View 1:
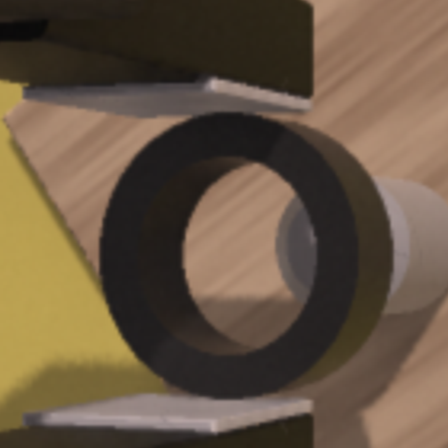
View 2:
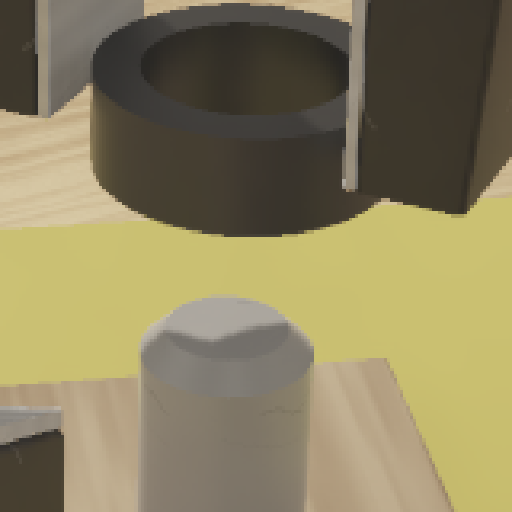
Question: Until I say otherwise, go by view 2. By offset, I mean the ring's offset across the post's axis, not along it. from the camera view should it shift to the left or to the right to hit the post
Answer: to the left
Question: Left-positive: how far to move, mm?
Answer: 1 mm
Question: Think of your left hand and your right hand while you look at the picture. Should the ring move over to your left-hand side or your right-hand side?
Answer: It should move over to the left-hand side.
